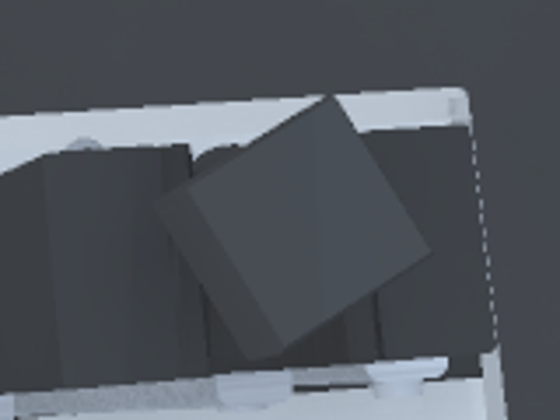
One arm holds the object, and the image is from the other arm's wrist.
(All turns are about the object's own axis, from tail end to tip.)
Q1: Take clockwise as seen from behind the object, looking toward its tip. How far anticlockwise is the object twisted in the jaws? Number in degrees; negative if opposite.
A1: -26
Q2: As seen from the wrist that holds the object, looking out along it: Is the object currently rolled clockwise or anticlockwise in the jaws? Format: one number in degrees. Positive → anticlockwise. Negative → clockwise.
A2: -26
